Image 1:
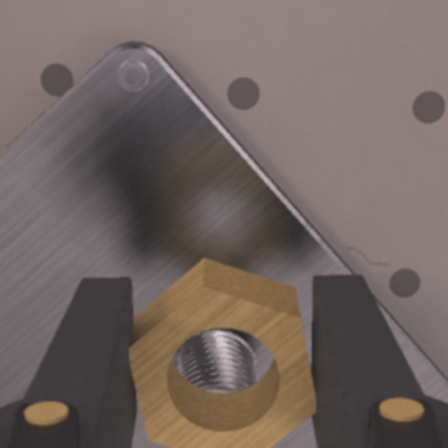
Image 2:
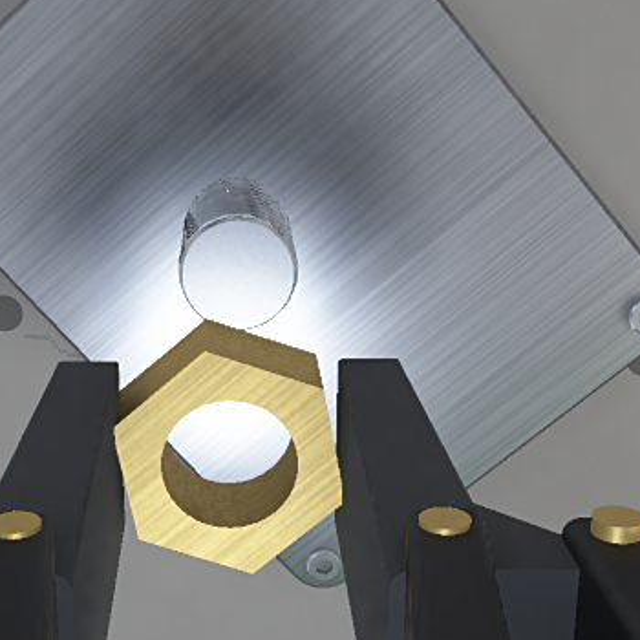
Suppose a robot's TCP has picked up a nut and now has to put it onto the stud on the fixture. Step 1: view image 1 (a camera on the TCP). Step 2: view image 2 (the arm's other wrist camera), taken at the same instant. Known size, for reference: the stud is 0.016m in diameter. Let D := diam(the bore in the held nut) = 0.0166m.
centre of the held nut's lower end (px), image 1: (223, 345)
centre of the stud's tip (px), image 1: (215, 428)
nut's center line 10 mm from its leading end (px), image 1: (223, 370)
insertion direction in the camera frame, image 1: [0.00, -0.34, 0.94]
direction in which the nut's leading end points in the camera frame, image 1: [0.01, -0.34, 0.94]
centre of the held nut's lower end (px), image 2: (228, 424)
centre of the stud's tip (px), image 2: (238, 275)
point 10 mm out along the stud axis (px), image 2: (238, 296)
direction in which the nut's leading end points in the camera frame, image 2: [0.00, -0.34, 0.94]
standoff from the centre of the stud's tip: 7.1 mm
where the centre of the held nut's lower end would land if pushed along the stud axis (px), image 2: (228, 405)
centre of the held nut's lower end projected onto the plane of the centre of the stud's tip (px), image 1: (223, 328)
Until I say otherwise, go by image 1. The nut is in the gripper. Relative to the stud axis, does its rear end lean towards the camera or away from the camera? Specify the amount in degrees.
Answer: 0°
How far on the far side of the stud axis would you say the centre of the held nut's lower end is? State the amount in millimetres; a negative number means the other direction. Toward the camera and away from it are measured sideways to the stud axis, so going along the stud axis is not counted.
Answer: -18.0
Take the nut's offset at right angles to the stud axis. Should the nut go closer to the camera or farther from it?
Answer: Farther
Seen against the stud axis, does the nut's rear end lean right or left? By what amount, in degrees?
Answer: 0°
